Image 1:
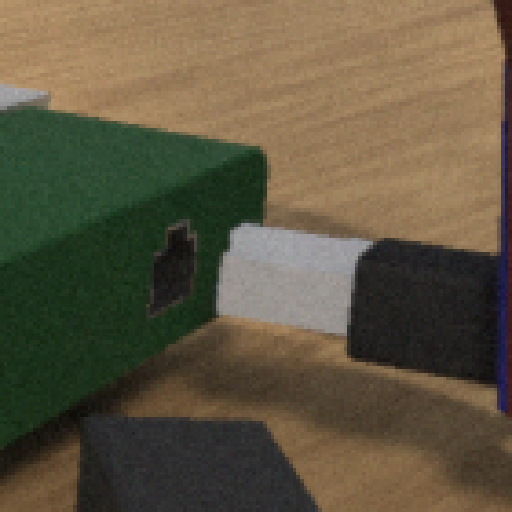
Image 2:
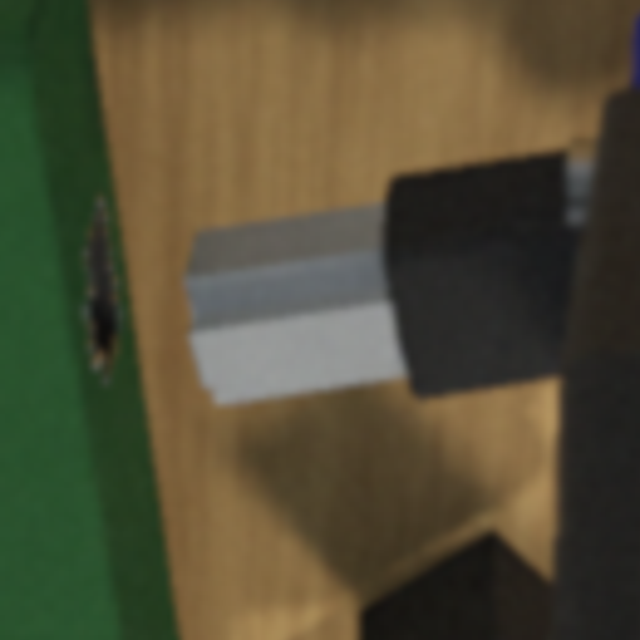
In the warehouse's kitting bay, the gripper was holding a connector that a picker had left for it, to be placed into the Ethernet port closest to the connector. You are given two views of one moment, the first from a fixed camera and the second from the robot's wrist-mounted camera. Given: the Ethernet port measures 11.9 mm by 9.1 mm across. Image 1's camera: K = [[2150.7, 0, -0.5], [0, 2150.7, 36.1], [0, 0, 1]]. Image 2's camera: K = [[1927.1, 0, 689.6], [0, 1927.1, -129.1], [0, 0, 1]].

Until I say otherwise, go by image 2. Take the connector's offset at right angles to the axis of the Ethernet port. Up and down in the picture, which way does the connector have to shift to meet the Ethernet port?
Up

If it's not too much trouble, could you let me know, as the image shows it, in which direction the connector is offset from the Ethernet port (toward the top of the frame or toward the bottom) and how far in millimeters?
Toward the bottom of the frame, 2.5 mm

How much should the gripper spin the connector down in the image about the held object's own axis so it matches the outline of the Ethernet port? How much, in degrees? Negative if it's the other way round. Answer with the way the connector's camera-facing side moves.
4

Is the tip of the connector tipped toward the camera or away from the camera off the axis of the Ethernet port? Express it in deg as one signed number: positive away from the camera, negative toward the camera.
5

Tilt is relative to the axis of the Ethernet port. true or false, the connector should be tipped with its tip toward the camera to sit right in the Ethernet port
true
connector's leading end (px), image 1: [231, 274]
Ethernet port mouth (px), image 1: [173, 274]
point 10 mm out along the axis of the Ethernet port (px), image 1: [254, 292]
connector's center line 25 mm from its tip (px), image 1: [454, 311]
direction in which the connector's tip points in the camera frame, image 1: [-0.93, -0.12, 0.35]
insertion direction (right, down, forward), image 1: [-0.88, -0.15, 0.46]
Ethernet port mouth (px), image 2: [103, 290]
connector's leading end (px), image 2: [205, 317]
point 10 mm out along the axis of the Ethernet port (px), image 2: [235, 282]
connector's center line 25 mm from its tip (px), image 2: [527, 267]
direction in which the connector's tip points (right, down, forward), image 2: [-0.99, 0.15, -0.05]
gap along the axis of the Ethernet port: 0.77 cm
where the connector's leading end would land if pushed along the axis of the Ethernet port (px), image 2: [102, 324]
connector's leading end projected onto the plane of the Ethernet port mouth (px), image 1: [168, 261]

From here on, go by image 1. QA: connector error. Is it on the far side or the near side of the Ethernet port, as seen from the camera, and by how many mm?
Near side, 2.2 mm
